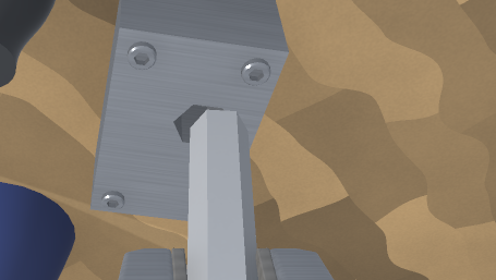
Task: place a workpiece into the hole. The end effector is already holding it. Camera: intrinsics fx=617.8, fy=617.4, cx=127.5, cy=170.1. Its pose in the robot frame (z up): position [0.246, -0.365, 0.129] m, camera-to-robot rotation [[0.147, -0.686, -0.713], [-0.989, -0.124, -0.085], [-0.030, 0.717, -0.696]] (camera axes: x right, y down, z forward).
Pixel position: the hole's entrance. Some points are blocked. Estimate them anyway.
(202, 125)
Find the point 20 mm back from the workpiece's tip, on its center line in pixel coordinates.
(221, 203)
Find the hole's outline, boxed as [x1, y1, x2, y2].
[174, 104, 229, 145]
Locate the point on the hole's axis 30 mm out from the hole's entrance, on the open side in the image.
(210, 226)
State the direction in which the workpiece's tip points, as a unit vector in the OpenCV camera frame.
[0.08, -0.72, 0.69]
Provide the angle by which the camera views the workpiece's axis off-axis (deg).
42.0°
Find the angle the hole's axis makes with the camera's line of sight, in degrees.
41.9°
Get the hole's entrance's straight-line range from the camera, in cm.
14.4 cm
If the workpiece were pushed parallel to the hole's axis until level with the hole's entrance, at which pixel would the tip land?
(214, 87)
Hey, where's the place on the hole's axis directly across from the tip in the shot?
(205, 167)
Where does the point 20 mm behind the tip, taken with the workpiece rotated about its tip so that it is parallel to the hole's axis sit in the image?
(227, 203)
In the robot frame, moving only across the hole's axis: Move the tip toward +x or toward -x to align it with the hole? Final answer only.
-x
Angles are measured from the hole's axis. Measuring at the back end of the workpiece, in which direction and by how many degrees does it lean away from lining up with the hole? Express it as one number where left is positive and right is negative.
+3.1°
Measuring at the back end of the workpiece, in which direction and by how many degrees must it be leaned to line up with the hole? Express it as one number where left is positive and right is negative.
-3.1°
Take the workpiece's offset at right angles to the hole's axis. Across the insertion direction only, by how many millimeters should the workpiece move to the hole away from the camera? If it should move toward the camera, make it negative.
+10.6 mm
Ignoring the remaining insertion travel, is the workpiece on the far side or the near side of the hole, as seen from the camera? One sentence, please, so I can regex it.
It is on the near side.
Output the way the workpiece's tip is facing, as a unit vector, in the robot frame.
[0.01, -0.05, -1.00]
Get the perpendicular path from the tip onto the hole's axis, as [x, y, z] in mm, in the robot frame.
[-11.2, 0.1, 0.0]
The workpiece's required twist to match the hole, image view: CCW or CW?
CW
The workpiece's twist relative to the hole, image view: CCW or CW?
CCW
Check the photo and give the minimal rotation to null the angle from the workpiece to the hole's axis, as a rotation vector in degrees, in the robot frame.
[3, 1, 0]
